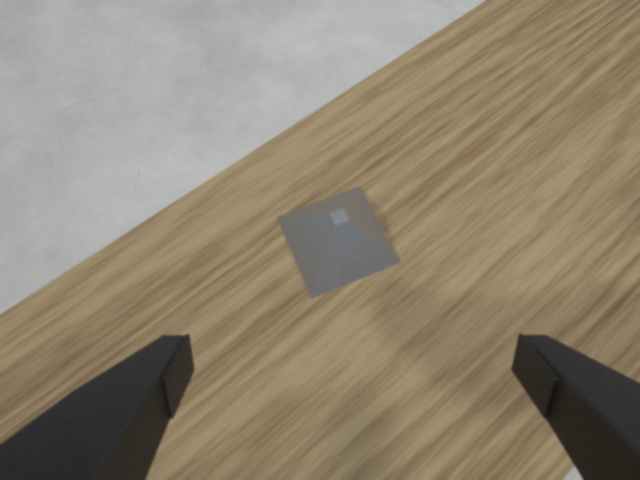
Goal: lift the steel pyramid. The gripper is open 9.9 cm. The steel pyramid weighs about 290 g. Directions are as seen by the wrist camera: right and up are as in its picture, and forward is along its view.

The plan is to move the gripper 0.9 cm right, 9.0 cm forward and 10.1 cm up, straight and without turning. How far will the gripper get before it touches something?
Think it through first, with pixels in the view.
Path of the gripper's tip: (353, 351) to (355, 116)
Height above the table: 9.4 cm to 5.1 cm
Nothing is in the way.
Answer: All the way

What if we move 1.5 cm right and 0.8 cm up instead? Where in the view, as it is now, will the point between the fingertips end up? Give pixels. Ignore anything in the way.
(403, 325)

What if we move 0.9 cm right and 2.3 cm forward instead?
(372, 333)

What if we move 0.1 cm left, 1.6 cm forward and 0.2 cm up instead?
(345, 332)

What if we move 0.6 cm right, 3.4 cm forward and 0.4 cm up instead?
(360, 317)

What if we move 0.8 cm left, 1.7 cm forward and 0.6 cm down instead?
(326, 356)

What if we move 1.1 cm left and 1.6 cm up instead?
(318, 300)

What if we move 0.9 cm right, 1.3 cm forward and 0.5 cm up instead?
(376, 326)
